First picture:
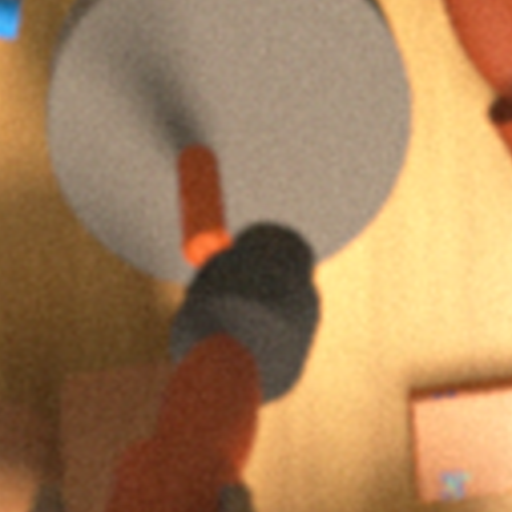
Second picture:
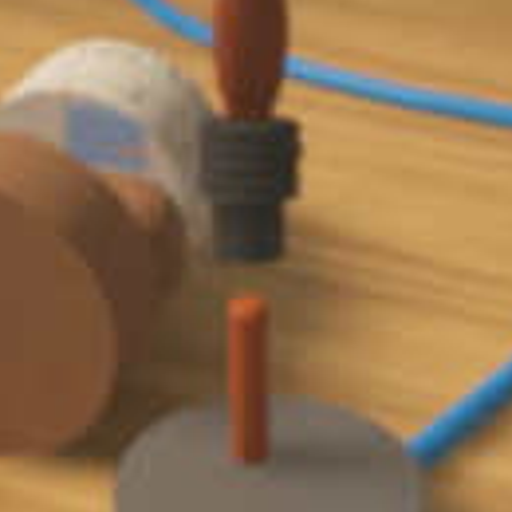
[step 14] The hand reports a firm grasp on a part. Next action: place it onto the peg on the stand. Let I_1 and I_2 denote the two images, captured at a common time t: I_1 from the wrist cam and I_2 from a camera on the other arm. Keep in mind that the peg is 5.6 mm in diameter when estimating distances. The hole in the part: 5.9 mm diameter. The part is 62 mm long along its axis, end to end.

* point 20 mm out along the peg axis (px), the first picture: (213, 324)
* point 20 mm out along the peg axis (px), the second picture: (247, 178)
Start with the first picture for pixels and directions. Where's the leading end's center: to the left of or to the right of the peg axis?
right
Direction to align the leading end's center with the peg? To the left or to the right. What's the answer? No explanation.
left
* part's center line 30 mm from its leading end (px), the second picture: (250, 39)
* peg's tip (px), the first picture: (206, 248)
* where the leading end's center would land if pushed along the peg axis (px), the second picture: (249, 330)
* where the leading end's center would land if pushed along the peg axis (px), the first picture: (265, 217)
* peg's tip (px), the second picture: (248, 301)
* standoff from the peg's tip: 11.9 mm
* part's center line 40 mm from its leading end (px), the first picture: (186, 477)
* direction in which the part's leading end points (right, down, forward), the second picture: [-0.01, 0.99, 0.11]
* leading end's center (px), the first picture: (272, 260)
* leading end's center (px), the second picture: (248, 256)
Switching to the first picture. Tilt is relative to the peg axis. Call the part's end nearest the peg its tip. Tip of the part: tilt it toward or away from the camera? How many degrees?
Away, 5°
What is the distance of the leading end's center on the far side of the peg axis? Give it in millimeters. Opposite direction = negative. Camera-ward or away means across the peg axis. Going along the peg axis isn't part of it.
-2.9
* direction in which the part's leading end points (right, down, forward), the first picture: [0.22, -0.42, 0.88]
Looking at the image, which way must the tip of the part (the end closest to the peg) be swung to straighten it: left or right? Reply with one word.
left
